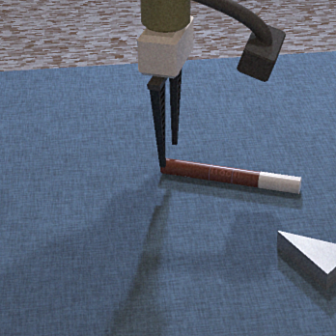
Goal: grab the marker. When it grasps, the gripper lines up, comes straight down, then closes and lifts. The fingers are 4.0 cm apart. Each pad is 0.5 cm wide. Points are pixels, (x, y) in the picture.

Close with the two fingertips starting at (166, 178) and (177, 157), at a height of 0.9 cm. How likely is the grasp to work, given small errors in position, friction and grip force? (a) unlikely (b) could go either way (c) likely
b
